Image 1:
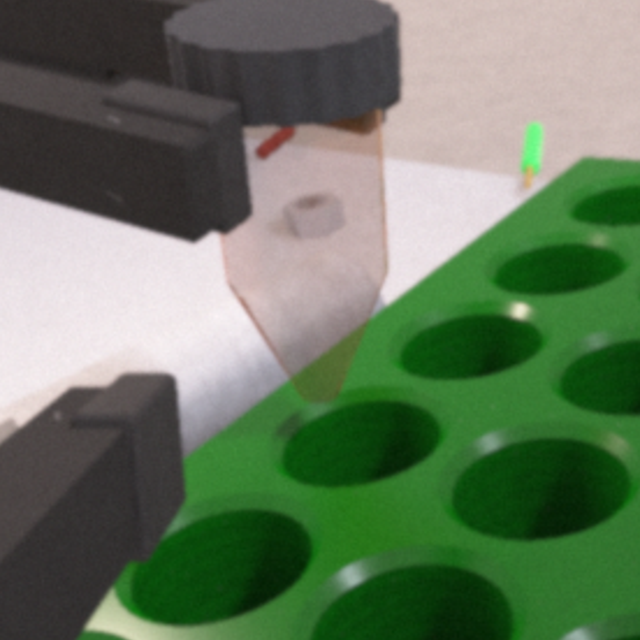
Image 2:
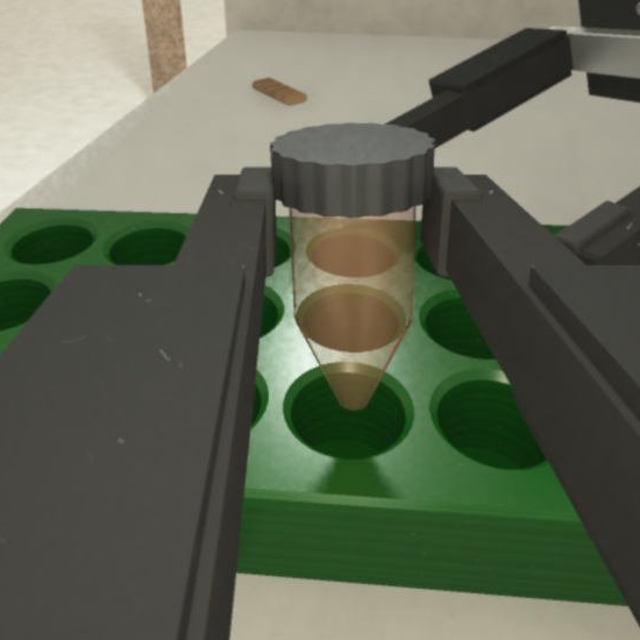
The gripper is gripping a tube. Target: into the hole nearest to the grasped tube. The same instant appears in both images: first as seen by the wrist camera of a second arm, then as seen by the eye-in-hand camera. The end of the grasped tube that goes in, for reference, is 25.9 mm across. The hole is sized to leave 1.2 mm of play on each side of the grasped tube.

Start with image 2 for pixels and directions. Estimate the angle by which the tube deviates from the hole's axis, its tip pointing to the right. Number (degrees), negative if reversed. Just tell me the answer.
2
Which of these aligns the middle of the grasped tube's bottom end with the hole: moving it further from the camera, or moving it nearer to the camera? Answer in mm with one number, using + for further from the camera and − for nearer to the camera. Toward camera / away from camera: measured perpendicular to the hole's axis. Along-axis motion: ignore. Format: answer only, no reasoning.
5.8
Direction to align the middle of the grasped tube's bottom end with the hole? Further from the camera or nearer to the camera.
Further
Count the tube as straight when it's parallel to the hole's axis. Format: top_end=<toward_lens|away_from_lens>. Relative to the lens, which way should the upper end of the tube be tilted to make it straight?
top_end=toward_lens
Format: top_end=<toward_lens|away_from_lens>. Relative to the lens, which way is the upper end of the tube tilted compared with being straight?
top_end=away_from_lens
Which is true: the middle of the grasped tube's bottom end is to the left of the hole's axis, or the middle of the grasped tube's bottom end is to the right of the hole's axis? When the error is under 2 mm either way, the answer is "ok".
ok
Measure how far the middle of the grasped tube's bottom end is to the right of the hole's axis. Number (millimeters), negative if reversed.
1.2
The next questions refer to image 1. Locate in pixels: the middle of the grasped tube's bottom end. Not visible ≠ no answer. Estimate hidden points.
[319, 393]
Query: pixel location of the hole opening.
[359, 433]
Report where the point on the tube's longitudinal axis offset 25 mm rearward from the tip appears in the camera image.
[306, 260]
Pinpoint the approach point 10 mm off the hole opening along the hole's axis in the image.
[347, 383]
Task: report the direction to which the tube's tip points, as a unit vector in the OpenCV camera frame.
[0.02, 0.81, 0.59]
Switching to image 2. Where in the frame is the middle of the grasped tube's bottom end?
[353, 401]
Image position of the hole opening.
[348, 406]
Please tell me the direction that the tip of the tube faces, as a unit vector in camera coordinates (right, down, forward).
[0.04, 0.93, 0.36]
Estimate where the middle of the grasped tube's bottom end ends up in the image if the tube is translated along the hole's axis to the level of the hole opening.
[352, 424]
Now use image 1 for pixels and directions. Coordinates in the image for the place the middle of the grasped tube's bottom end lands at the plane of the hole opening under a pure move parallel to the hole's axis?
[329, 430]
